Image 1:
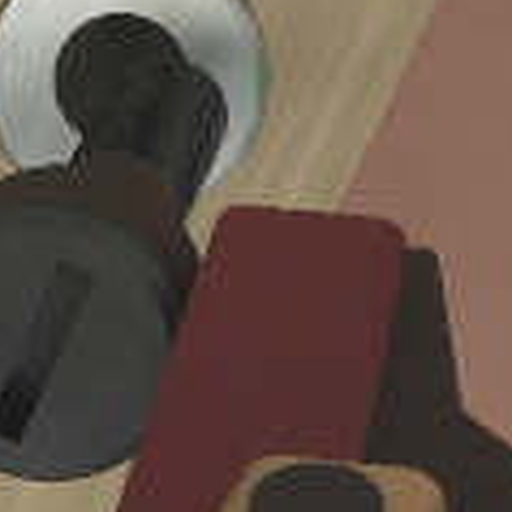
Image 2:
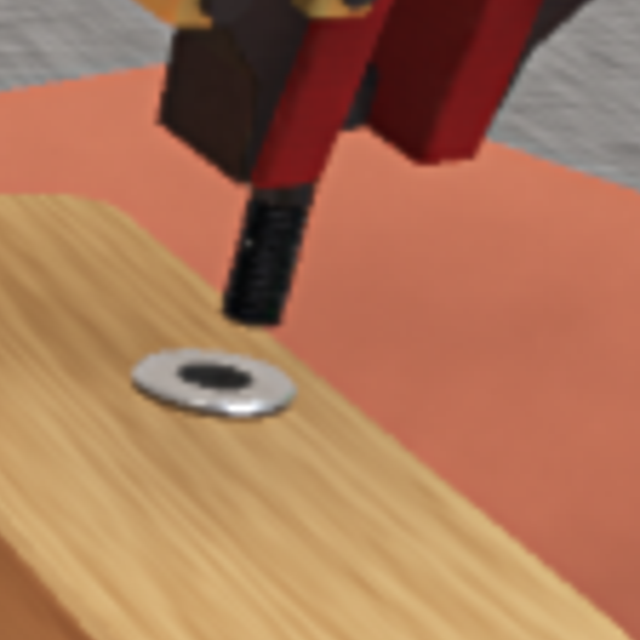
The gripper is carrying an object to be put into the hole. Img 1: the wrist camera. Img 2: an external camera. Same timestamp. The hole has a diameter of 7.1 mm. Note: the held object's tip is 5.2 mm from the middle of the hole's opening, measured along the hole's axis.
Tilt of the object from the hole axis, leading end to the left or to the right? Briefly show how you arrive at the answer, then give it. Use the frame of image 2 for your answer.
Leading end at (250, 317)
10 mm back along its center line: (275, 216)
If it were straight, that would be at (266, 213)
The difference has a component of 9.9 px to the right
At about 11.44 px/mm, that's 9.9 / 11.44 = 0.9 mm
Its back end leans asin(0.9 / 10) = 5° that way, so its leading end points to the left
Final answer: Left
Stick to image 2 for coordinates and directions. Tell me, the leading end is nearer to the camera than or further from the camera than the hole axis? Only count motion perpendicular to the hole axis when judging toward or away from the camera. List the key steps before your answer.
Image 2: leading end at (250, 317), hole at (214, 376)
Image 1: leading end at (170, 112), hole at (121, 81)
Let g be the gap along the axis, d the offset away from image 2's camera, and s the offset to the right in image 2
s ≈ 2.3 mm
In image 2 it looks 5.8 mm out along the axis: 0.94 g + 0.34 d = 5.8
In image 1 it looks -0.5 mm out along the axis: 0.33 g - 0.93 d + 0.16 s = -0.5
Solving: g = 5.2 mm, d = 2.8 mm
Final answer: Further
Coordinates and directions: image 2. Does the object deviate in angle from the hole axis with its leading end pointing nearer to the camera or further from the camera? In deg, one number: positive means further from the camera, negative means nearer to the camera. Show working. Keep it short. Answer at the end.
If it were straight, the object would be seen about 71° from end-on
It's seen about 68° from end-on
Its back end leans 71 - 68 = 3° nearer to the camera, so its leading end points further from the camera
Final answer: 3
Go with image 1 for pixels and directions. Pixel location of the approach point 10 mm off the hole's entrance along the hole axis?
(71, 136)
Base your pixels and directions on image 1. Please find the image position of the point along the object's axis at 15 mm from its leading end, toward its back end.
(100, 240)
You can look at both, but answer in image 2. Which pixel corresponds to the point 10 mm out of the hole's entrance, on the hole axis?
(230, 273)
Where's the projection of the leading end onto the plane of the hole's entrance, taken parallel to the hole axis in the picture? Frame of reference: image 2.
(242, 370)
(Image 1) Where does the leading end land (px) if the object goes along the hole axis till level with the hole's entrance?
(192, 85)
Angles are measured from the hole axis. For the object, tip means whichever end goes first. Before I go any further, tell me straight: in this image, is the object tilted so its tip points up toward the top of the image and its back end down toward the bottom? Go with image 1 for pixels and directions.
Yes
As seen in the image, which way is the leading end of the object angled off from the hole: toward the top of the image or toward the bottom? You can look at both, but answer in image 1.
top
